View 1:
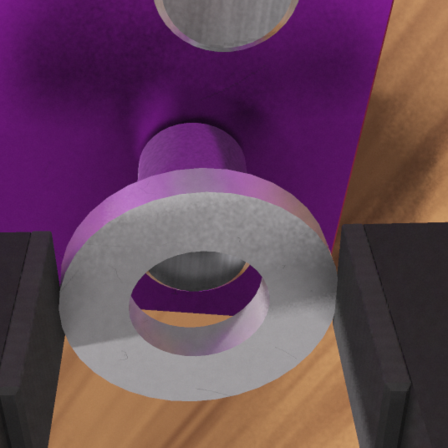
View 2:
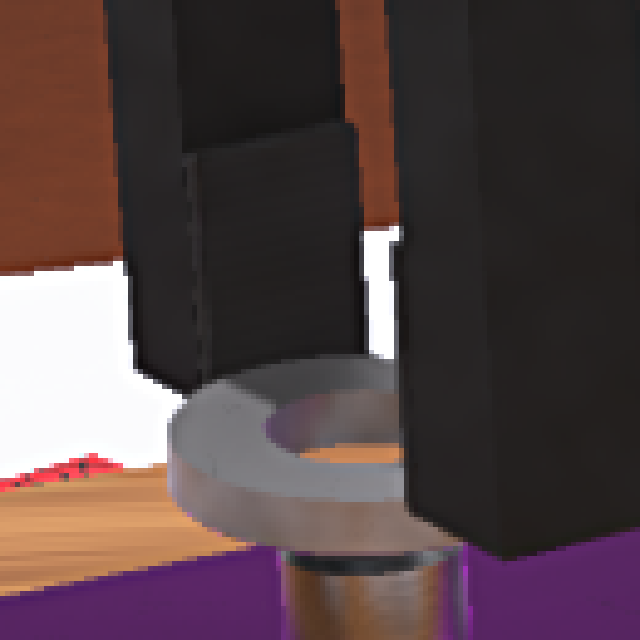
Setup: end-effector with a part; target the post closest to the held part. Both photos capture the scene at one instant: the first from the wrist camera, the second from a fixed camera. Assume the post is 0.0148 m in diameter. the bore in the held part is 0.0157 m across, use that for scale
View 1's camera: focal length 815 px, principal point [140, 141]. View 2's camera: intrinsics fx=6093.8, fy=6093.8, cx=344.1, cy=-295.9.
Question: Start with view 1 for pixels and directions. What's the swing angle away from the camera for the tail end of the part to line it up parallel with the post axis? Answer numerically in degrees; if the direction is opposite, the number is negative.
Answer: 1

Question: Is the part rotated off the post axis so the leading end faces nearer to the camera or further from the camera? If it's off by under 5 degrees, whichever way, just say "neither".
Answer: neither

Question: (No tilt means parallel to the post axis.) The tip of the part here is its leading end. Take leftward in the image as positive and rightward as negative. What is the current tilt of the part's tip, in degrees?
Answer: 5°
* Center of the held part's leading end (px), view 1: [195, 278]
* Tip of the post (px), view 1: [194, 251]
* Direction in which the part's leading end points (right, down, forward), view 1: [-0.04, -0.53, 0.85]
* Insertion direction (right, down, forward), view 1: [0.04, -0.54, 0.84]
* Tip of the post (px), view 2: [370, 533]
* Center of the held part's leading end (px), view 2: [364, 481]
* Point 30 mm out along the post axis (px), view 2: [347, 166]
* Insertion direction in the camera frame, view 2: [0.06, 0.98, 0.19]
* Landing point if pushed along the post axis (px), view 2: [367, 534]
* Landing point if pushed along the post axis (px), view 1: [194, 253]

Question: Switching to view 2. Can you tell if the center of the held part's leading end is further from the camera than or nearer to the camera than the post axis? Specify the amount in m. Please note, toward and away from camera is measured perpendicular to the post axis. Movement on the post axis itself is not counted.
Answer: 0.0001 m nearer

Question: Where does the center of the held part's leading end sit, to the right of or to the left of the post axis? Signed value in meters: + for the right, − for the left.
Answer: -0.0002
